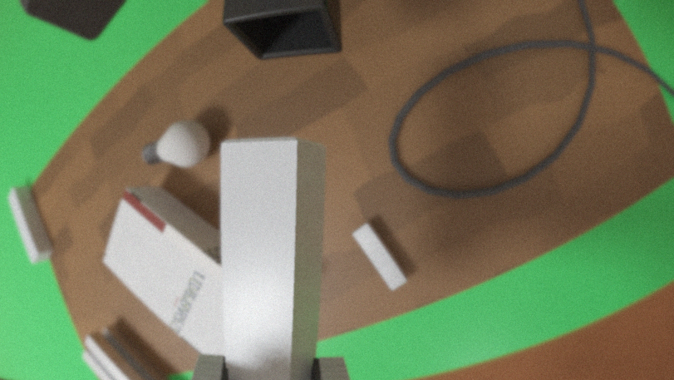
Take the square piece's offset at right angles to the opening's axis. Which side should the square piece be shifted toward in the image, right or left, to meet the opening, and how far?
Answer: Right, 2.2 mm
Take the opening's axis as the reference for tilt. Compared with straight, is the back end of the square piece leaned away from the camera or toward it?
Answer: Away from the camera
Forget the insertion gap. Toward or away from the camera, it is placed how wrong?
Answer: Too much toward the camera
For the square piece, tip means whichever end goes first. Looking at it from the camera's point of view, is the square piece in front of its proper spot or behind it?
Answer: front
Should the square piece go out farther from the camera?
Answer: Yes
